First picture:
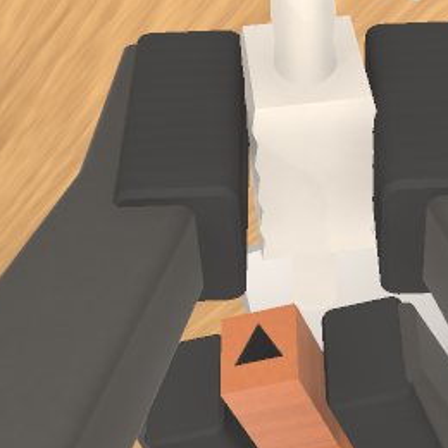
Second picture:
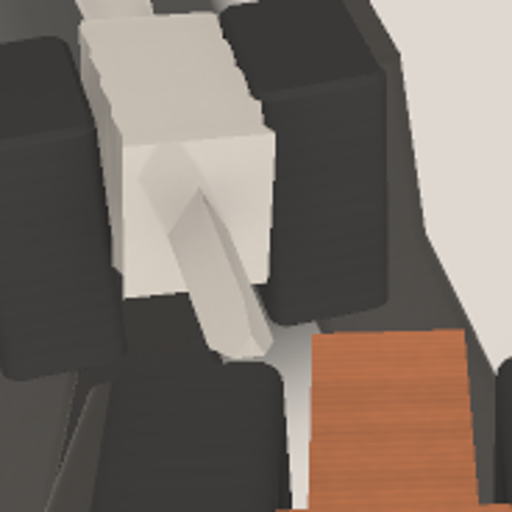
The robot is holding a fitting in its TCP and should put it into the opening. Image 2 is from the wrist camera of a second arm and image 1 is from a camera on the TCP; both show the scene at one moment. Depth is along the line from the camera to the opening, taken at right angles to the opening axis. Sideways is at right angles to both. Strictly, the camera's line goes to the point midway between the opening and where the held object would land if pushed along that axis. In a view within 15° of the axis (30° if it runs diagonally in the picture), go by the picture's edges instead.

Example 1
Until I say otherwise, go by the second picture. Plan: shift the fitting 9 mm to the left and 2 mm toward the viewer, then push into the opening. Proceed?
Not yet. That move goes the wrong way. Tilt the fitting's rear end 16 deg to the right and 4 deg away from the viewer, pivoting on its tip. Twist it 6 deg clockwise, as seen from its rear end. Shift the fitting 9 mm to the right and 2 mm toward the viewer. Then push it straight in.
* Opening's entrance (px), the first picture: [258, 348]
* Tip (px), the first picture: [314, 306]
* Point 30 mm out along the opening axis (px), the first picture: [149, 175]
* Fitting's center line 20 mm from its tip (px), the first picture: [308, 161]
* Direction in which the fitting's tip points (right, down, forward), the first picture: [0.04, 0.78, 0.63]
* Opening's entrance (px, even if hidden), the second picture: [390, 398]
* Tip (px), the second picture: [250, 350]
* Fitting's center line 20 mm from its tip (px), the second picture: [180, 172]
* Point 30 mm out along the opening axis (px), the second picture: [382, 143]
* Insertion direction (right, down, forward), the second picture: [0.02, 0.65, -0.76]
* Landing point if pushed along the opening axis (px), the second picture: [245, 425]
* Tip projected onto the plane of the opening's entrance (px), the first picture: [335, 345]
